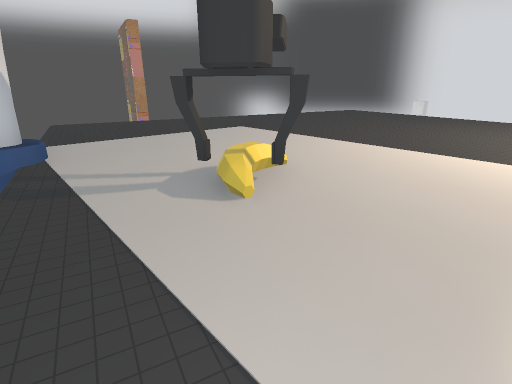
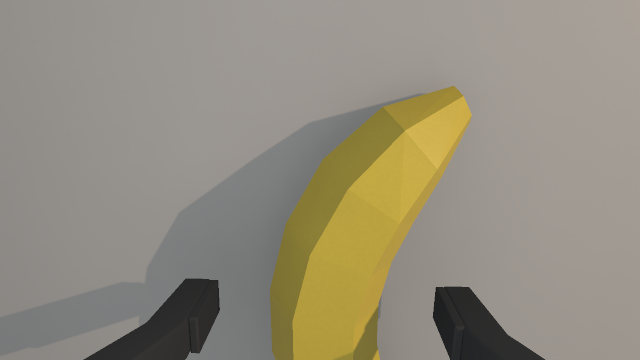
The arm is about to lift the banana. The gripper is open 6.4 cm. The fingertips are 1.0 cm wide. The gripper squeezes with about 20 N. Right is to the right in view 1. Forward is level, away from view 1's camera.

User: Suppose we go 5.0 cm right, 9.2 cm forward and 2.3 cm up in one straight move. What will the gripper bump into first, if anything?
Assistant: Nothing
